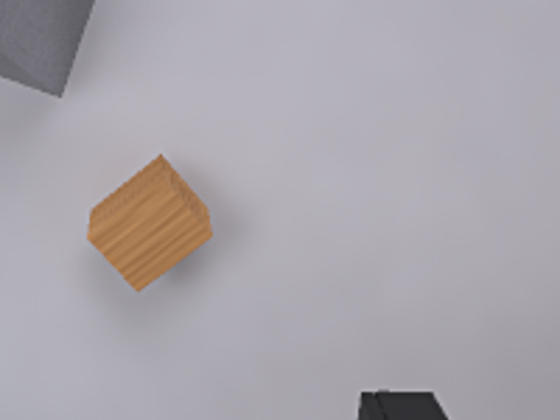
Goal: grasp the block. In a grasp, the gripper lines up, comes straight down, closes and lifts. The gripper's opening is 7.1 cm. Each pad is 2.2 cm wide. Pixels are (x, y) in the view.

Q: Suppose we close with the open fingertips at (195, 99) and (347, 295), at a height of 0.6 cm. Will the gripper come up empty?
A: Yes.
